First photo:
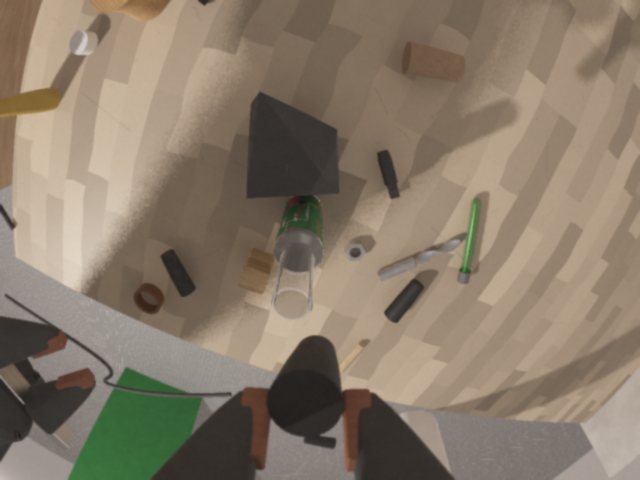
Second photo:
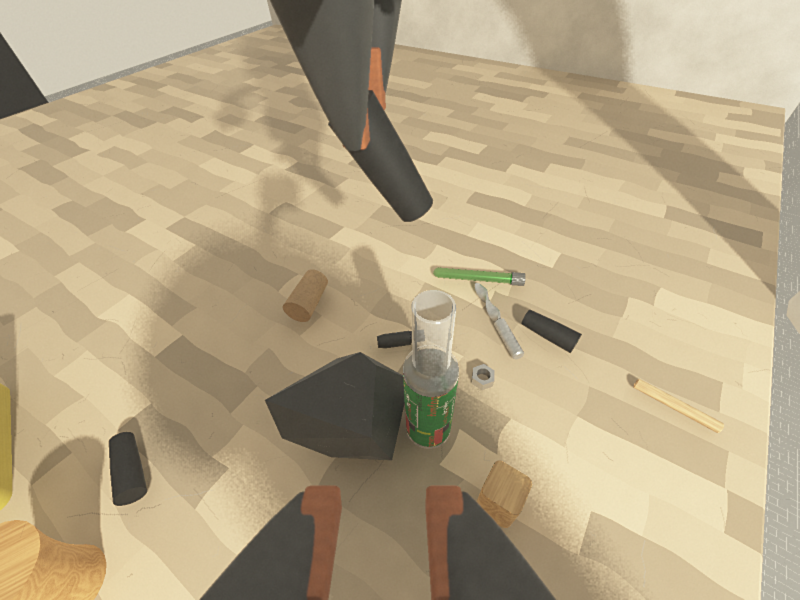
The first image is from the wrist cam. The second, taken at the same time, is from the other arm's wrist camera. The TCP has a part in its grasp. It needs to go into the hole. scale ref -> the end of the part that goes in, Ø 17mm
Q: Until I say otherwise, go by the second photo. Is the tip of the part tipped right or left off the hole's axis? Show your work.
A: Tip at (416, 208)
30 mm back along its center line: (374, 144)
If it were straight, that would be at (416, 134)
The difference has a component of 42.6 px left
At about 2.92 px/mm, that's 42.6 / 2.92 = 14.6 mm
Its rear end leans asin(14.6 / 30) = 29° that way, so its tip points right
Final answer: right

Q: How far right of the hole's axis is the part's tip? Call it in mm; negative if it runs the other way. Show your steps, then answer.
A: Tip at (416, 208), hole at (433, 305)
Gap along the axis ≈ 43.1 mm
Pushed straight in, it lands at (417, 284)
Its miss has a component of 17.1 px left
Scale that way ≈ 2.15 px/mm
Offset = 17.1 / 2.15 = 8.0 mm
Final answer: -8.0

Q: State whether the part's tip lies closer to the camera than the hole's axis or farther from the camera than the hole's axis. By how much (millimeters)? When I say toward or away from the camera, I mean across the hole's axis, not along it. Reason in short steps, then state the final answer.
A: The second photo: tip at (416, 208), hole at (433, 305)
The first photo: tip at (315, 354), hole at (291, 304)
Let g be the gap along the axis, d the offset away from the second photo's camera, and s the offset to the right in the second photo
s ≈ -7.9 mm
In the second photo it looks 37.8 mm out along the axis: 0.65 g + 0.76 d + 0.03 s = 37.8
In the first photo it looks 10.5 mm across the axis (right is positive): 0.96 d + 0.27 s = 10.5
Solving: g = 43.1 mm, d = 13.2 mm
Final answer: 13.2 mm farther
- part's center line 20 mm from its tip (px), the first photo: (311, 372)
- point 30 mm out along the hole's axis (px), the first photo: (286, 348)
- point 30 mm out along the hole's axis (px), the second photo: (436, 256)
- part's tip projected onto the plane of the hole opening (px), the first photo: (316, 288)
